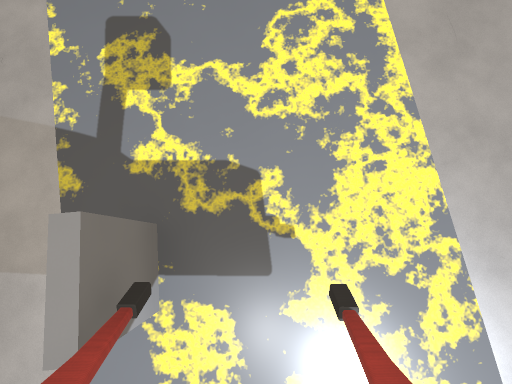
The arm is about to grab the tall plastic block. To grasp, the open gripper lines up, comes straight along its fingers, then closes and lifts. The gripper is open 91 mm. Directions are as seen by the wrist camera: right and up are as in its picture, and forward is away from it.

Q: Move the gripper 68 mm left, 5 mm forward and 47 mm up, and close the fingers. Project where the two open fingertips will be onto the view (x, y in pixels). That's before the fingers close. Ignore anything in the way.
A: (27, 196) and (197, 197)

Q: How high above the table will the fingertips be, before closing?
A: 62 mm

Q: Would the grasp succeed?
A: Yes.
